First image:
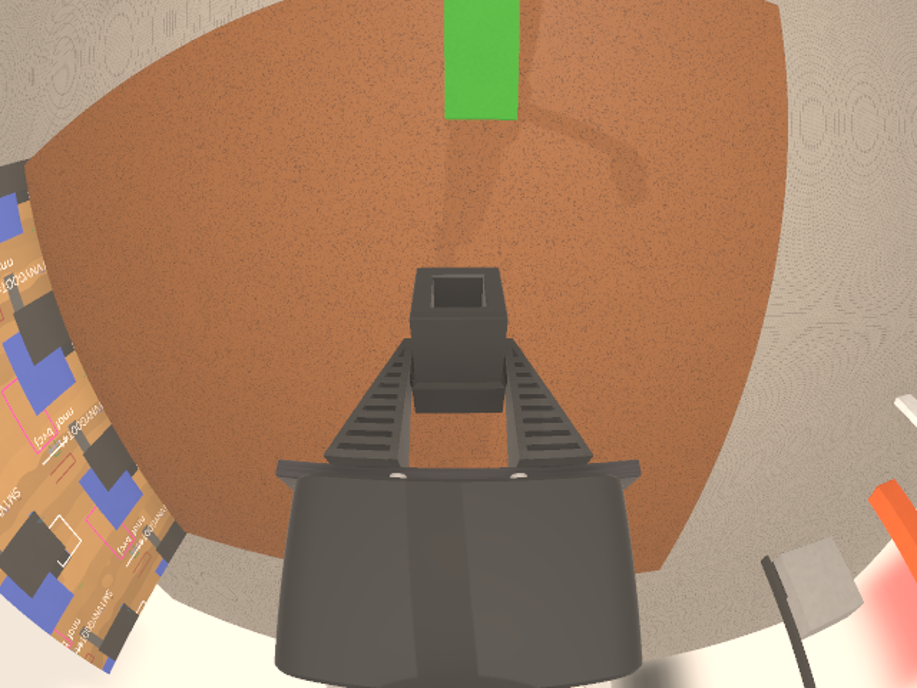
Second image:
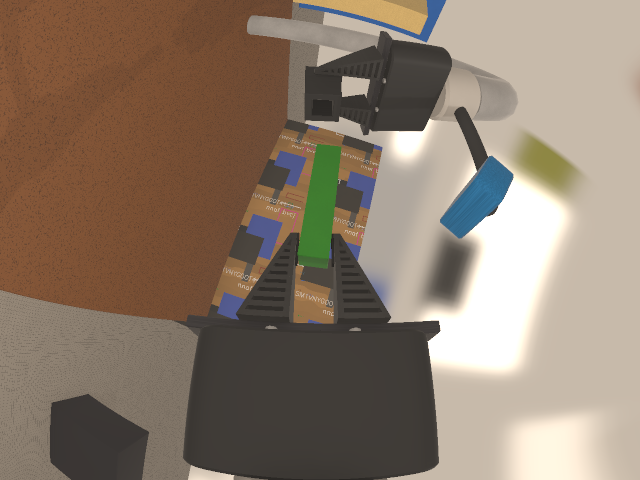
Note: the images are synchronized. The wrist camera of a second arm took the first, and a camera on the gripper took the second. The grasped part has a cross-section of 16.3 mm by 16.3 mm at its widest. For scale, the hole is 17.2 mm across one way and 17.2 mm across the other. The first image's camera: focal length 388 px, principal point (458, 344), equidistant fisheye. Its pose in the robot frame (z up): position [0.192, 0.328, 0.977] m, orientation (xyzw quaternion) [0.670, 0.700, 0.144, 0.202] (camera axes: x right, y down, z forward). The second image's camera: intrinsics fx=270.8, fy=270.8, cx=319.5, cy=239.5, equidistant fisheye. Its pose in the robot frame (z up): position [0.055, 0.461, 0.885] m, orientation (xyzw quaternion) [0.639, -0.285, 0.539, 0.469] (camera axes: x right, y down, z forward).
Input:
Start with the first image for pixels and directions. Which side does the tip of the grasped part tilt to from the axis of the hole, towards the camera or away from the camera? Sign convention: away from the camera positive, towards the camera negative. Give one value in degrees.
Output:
-6
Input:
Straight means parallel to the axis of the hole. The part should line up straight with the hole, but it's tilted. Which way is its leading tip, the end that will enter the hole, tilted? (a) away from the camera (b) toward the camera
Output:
b
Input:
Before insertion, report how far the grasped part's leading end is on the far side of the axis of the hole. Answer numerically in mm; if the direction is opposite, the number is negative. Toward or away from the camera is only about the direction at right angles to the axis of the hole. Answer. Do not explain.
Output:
-4.3
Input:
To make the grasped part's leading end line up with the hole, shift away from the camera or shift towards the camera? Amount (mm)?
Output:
4.3 mm away
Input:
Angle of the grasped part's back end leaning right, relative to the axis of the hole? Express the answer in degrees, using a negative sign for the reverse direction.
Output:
0
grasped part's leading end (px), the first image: (478, 117)
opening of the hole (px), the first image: (458, 289)
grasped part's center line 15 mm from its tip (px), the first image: (479, 59)
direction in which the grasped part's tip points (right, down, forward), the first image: [0.00, 0.81, 0.59]
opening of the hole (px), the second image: (322, 108)
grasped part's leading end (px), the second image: (328, 152)
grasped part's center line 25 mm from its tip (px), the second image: (324, 181)
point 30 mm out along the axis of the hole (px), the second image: (322, 132)
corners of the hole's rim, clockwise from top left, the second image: (312, 100), (333, 100), (332, 116), (311, 115)
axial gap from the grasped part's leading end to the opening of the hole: 55.3 mm
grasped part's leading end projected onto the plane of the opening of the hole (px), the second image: (328, 104)
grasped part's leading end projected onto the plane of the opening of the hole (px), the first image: (474, 297)
